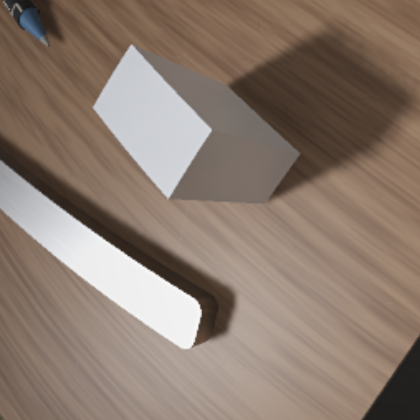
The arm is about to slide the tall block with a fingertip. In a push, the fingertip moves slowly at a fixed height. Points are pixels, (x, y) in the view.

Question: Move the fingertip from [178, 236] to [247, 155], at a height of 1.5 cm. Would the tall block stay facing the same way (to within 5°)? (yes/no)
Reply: no
